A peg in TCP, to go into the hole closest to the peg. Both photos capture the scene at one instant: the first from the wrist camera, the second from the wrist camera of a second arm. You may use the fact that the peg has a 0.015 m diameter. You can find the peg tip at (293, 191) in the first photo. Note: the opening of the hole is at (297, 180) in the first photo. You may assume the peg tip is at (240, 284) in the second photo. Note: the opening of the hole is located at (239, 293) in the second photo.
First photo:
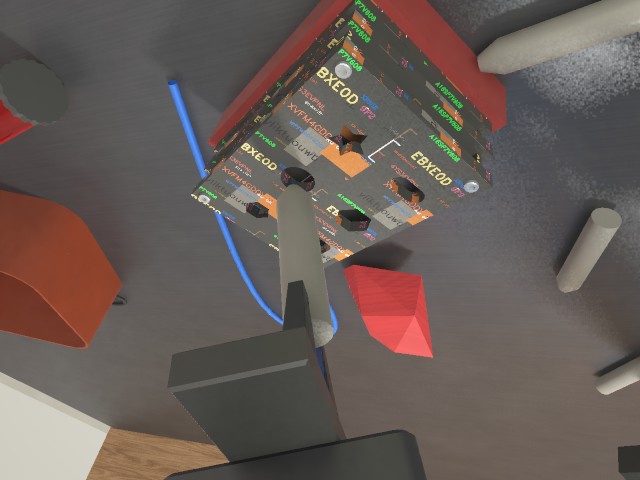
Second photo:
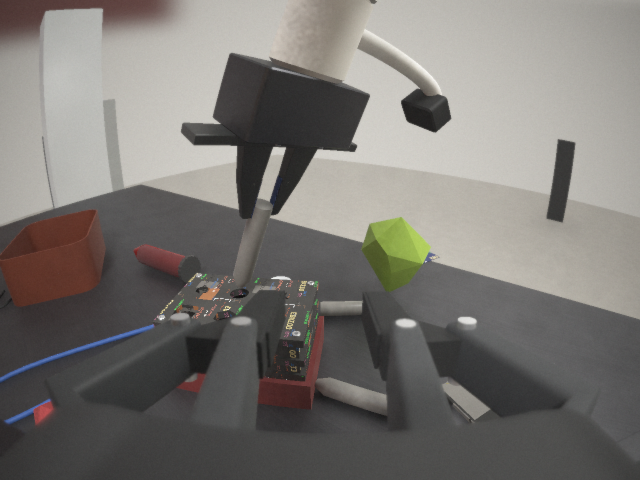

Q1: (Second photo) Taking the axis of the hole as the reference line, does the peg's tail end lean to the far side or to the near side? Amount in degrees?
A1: near side, 15 deg
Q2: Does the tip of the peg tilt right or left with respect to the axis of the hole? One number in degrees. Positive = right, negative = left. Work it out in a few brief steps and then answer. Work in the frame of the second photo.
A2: Tip at (240, 284)
50 mm back along its center line: (254, 232)
If it were straight, that would be at (233, 224)
The difference has a component of 19.5 px right
At about 1.39 px/mm, that's 19.5 / 1.39 = 14.0 mm
Its tail end leans asin(14.0 / 50) = 16° that way, so its tip points left
=> -16
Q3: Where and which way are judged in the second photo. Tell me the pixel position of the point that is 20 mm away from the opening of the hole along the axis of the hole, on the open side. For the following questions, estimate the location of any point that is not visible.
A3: (236, 271)
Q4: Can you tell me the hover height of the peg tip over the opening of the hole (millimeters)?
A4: 7.9 mm
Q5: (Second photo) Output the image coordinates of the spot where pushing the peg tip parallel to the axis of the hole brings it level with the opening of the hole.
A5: (241, 293)
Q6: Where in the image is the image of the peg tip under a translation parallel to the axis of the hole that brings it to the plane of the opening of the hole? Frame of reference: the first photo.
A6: (298, 177)
